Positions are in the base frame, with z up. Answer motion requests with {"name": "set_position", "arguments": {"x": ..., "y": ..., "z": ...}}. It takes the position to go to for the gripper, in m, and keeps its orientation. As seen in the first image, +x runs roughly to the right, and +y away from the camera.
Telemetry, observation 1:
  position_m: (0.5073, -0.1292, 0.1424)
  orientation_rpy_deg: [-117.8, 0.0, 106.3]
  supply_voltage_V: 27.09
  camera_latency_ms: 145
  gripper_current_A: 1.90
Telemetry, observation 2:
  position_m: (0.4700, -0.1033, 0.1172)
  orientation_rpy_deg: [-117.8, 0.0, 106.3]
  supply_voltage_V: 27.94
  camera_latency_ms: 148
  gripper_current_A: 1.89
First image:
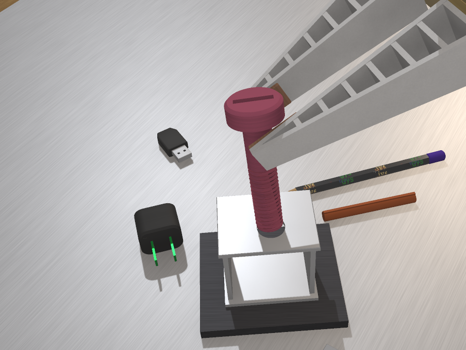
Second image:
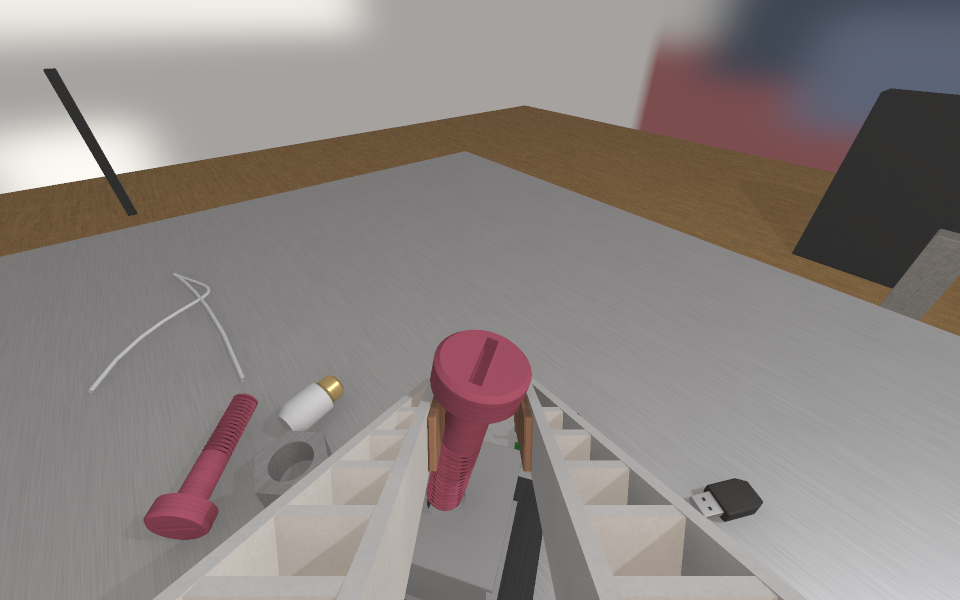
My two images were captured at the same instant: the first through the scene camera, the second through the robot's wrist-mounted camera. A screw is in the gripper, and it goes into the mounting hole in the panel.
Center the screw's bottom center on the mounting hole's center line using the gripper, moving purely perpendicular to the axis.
{"name": "set_position", "arguments": {"x": 0.4707, "y": -0.1027, "z": 0.1172}}
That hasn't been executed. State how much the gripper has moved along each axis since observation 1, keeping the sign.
(-0.0373, 0.0259, -0.0252)
